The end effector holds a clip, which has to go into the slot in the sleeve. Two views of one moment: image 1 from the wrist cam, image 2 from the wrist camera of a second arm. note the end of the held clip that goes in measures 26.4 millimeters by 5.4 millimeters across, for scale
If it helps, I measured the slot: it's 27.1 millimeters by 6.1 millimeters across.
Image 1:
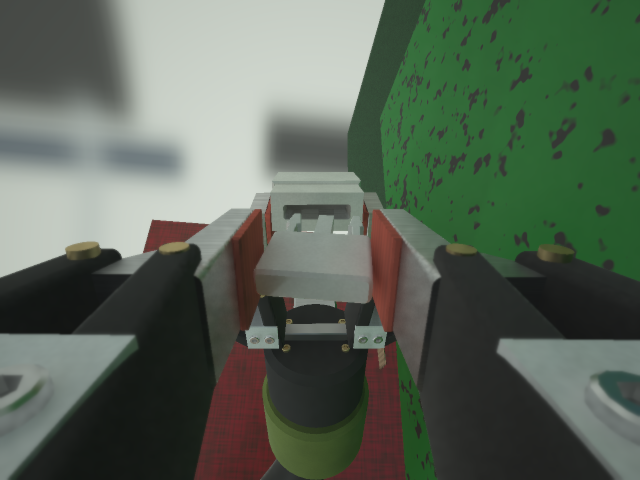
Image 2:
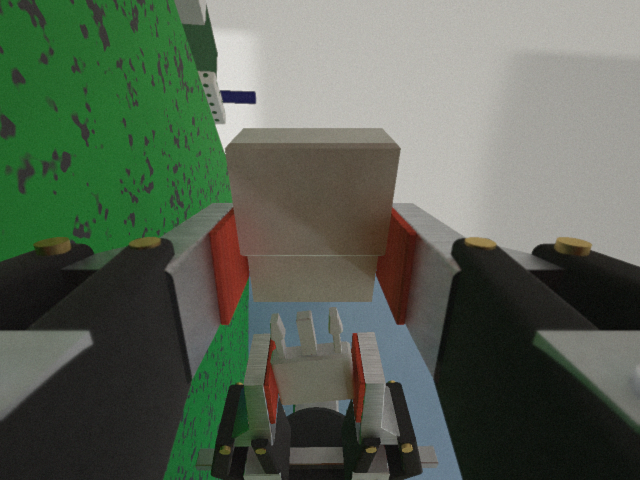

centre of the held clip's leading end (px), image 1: [326, 221]
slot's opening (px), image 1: [317, 212]
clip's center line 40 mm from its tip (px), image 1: [311, 288]
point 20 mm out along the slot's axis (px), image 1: [317, 227]
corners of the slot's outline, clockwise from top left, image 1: [283, 204], [351, 204], [350, 219], [283, 219]
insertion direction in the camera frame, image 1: [0.00, -0.37, 0.93]
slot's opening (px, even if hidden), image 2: [312, 285]
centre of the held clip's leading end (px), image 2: [303, 314]
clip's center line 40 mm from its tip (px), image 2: [318, 394]
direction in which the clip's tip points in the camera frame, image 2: [-0.14, -0.90, -0.40]
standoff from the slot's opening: 13.1 mm
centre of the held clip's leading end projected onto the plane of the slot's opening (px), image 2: [302, 285]
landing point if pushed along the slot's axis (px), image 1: [325, 212]

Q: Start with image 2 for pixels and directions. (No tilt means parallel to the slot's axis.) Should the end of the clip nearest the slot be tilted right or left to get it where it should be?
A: right

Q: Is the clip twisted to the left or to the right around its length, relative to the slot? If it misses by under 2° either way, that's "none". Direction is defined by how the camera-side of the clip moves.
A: none

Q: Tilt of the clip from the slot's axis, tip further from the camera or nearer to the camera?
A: further

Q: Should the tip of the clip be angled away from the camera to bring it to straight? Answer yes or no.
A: no

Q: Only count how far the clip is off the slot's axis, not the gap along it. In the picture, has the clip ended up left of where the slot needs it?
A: Yes
